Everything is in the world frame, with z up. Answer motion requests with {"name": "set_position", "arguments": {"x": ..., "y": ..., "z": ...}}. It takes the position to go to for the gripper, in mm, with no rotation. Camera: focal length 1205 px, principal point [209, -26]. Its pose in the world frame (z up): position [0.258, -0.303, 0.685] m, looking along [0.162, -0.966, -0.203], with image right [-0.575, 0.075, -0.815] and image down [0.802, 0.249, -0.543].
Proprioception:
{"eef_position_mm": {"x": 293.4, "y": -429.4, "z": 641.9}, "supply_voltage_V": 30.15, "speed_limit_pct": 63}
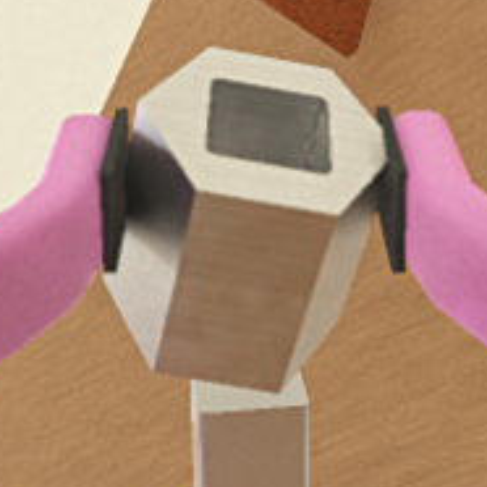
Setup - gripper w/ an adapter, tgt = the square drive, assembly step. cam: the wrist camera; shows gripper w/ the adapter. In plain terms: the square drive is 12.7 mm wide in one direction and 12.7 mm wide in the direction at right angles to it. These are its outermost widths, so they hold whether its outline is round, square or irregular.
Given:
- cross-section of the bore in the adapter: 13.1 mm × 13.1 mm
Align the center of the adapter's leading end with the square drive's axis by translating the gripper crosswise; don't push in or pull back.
{"name": "set_position", "arguments": {"x": 291.6, "y": -429.7, "z": 639.5}}
